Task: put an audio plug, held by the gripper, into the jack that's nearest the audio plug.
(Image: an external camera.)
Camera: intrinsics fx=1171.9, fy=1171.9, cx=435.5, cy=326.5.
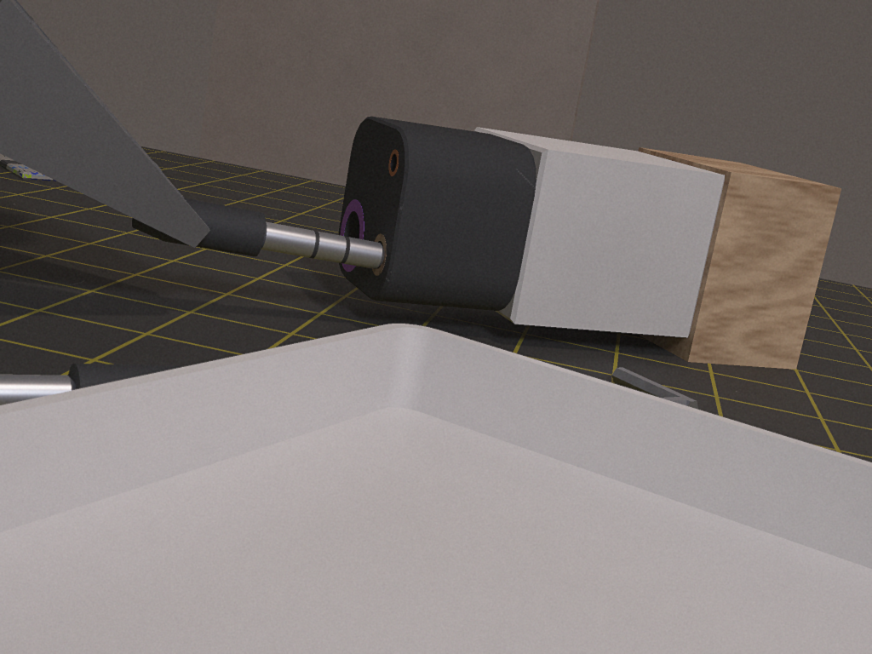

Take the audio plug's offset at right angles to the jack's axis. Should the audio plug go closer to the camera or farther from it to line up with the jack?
Farther
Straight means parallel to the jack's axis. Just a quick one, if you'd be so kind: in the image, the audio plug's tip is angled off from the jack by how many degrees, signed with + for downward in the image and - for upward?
+4°
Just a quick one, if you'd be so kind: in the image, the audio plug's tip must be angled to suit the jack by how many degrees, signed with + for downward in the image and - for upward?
-4°
